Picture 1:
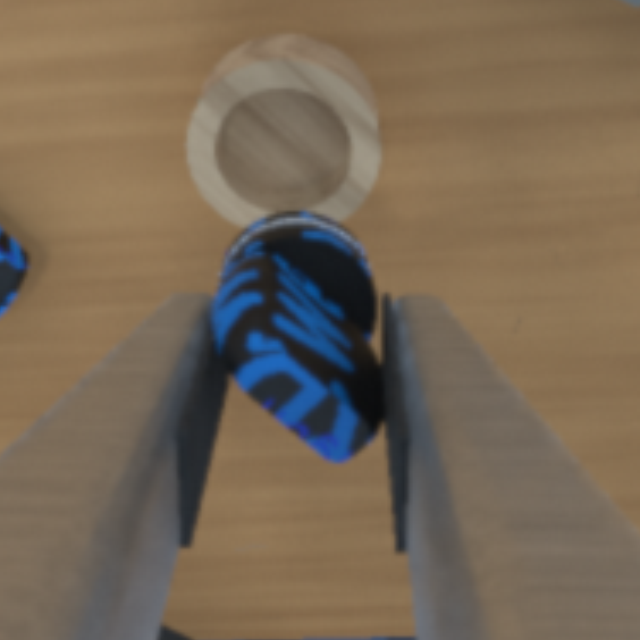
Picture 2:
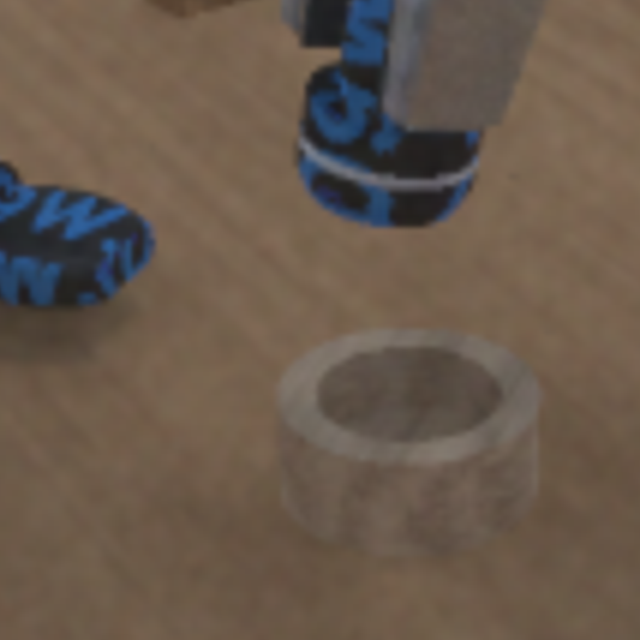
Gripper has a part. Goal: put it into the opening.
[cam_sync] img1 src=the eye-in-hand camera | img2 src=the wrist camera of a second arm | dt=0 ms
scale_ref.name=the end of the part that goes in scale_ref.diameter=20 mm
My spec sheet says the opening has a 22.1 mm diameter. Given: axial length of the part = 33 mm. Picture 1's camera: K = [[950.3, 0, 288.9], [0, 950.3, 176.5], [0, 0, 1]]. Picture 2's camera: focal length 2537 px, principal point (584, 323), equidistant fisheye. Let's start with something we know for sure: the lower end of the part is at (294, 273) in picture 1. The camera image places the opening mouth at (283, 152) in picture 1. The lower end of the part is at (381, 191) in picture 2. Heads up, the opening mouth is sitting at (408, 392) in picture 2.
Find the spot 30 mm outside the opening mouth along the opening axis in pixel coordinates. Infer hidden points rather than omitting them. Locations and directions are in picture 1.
(271, 246)
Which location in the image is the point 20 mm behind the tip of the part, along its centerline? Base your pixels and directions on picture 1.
(300, 344)
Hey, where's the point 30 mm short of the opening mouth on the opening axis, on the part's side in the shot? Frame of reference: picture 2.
(407, 164)
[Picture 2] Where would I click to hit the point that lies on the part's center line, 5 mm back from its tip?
(387, 151)
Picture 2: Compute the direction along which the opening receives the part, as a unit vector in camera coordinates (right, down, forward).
[-0.03, 0.87, 0.49]
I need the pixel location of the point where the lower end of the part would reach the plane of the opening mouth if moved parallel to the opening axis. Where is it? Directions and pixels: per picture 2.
(383, 413)
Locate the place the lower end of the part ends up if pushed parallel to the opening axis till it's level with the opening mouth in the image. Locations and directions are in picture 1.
(302, 178)
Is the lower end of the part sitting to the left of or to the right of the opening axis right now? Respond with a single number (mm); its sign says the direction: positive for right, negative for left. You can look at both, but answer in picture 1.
3.5
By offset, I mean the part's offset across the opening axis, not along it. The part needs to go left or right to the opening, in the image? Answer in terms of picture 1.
Left
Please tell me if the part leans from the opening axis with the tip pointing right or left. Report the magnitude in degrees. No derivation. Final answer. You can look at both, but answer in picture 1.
left, 3.5 deg
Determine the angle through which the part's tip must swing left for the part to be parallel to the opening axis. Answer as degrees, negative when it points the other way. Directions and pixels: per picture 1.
-3.5
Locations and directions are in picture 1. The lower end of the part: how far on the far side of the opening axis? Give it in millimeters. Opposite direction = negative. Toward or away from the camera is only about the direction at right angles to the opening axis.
4.3
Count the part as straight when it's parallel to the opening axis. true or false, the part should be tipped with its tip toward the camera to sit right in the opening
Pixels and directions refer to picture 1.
true
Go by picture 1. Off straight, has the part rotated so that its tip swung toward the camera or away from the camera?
Away from the camera
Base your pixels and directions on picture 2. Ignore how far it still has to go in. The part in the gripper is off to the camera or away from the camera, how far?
To the camera, 4.7 mm.
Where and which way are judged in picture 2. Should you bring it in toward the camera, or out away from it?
Out away from it
